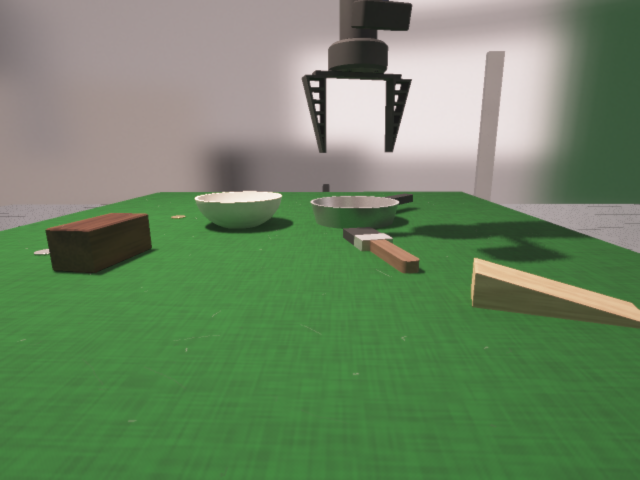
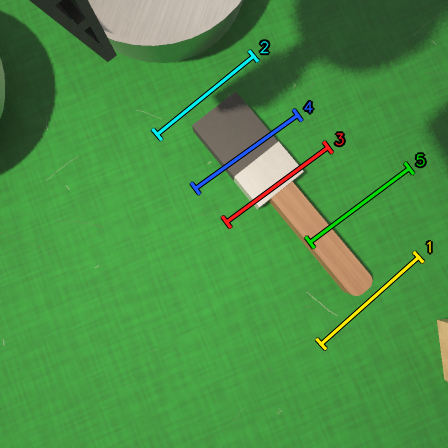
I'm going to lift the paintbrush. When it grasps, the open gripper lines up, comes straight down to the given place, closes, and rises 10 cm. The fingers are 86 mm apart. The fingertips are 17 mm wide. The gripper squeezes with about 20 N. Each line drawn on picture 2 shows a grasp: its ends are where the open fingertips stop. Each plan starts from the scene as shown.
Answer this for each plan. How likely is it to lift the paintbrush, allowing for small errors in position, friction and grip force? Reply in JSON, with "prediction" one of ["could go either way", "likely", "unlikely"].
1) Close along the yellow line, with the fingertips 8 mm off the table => {"prediction": "unlikely"}
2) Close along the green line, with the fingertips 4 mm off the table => {"prediction": "unlikely"}
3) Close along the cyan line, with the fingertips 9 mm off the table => {"prediction": "unlikely"}
